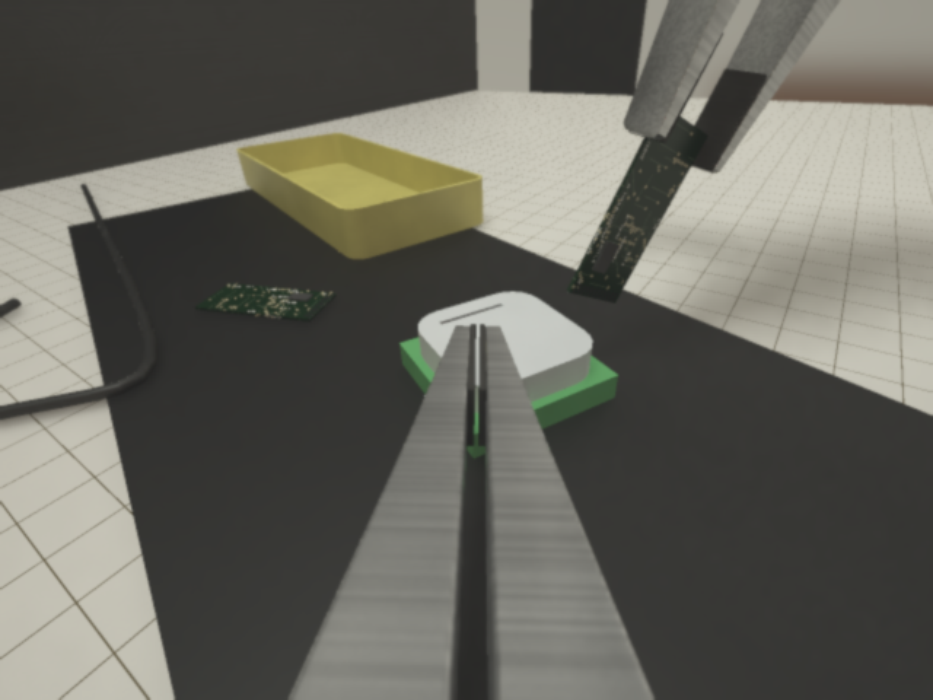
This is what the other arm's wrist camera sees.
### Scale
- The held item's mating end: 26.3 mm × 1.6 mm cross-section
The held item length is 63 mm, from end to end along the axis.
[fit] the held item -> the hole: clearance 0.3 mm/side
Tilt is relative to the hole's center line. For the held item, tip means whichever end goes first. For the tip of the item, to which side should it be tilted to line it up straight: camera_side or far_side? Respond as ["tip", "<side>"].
["tip", "far_side"]
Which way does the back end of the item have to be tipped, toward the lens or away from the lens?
Toward the lens
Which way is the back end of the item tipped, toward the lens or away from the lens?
Away from the lens
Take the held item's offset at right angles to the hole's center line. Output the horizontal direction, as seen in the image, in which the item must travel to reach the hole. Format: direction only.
left
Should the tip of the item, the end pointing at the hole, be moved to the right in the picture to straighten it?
Yes
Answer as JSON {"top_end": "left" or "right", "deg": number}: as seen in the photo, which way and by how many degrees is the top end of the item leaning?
{"top_end": "right", "deg": 23}
